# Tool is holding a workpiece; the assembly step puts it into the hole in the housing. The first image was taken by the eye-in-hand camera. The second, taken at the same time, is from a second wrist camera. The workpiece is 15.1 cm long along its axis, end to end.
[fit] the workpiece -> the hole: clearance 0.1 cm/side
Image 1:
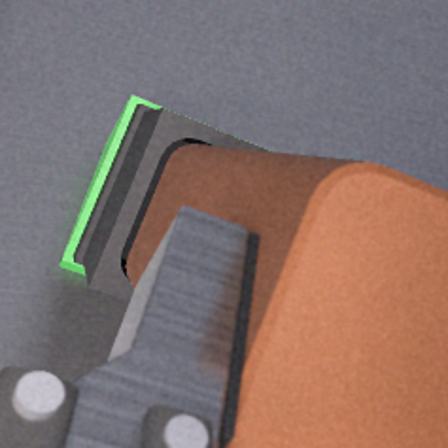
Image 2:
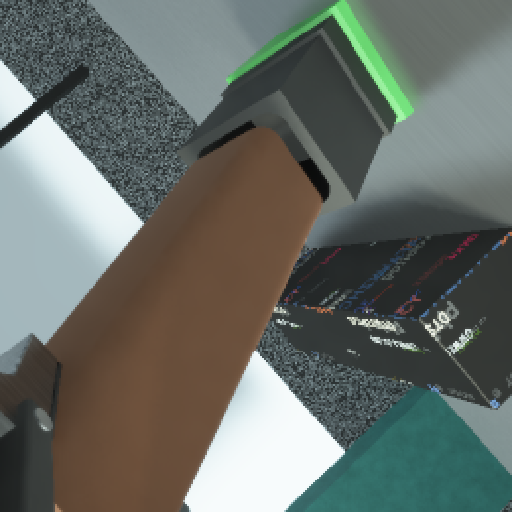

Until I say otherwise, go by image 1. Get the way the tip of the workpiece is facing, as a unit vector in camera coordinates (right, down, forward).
[-0.32, 0.01, 0.95]
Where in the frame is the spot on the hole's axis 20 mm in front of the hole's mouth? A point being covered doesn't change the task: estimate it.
(227,237)
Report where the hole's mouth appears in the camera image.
(215,229)
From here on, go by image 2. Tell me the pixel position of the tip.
(254,185)
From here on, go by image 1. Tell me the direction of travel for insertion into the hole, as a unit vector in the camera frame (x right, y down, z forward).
[-0.32, 0.01, 0.95]
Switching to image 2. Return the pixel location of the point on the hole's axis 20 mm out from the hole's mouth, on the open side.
(243,201)
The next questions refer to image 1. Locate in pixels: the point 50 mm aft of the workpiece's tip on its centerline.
(256,258)
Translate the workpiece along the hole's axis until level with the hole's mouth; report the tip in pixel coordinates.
(214,231)
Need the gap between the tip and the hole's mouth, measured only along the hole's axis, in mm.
9 mm
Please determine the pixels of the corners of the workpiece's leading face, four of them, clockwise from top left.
(179,141), (310,193), (258,326), (122,279)
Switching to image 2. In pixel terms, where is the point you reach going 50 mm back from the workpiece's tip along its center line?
(205,261)
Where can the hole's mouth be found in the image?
(260,175)
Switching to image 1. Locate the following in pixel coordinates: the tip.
(219,234)
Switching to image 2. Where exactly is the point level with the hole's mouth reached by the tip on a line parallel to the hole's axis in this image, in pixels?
(261,174)
